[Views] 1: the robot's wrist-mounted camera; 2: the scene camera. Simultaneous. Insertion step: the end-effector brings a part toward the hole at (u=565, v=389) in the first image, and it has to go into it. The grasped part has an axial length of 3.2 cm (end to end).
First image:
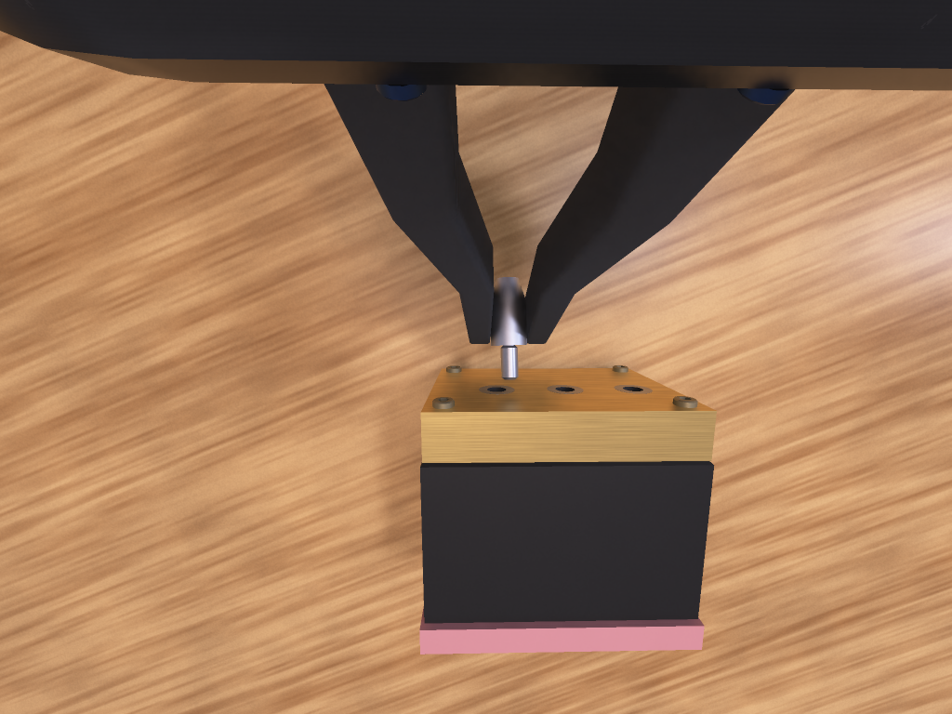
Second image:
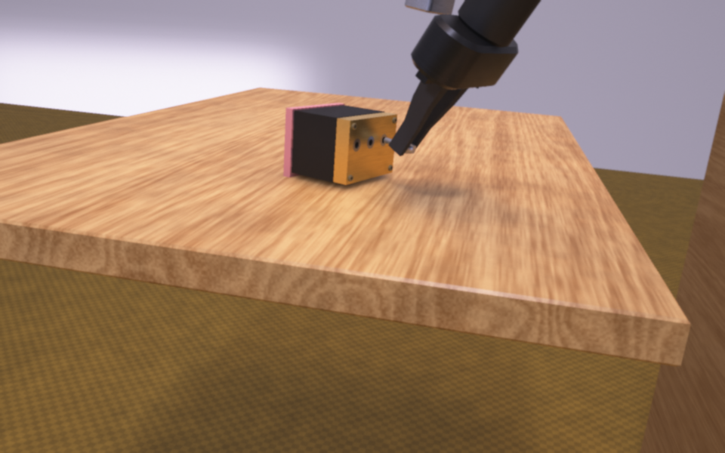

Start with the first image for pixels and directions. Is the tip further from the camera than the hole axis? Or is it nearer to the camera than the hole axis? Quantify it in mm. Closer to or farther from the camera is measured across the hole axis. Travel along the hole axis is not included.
4.3 mm nearer
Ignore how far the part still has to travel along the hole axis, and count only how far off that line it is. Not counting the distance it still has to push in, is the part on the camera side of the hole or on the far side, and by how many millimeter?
On the camera side, 4.3 mm.
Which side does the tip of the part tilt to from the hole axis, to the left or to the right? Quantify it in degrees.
3° right
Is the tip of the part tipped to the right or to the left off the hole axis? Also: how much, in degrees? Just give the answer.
3° right
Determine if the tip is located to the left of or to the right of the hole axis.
Left
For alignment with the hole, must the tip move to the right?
Yes
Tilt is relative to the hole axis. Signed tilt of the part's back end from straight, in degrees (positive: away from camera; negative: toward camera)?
+7°
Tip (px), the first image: x=510, y=379
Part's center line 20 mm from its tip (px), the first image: x=508, y=317
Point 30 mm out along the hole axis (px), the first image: x=568, y=297
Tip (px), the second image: x=384, y=139
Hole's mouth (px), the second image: x=370, y=142
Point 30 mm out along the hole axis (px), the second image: x=398, y=147
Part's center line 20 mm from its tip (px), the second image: x=402, y=145
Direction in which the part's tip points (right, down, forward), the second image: [-0.82, -0.34, 0.45]
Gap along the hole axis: 3.7 mm
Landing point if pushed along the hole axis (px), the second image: x=381, y=139
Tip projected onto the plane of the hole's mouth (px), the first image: x=509, y=390
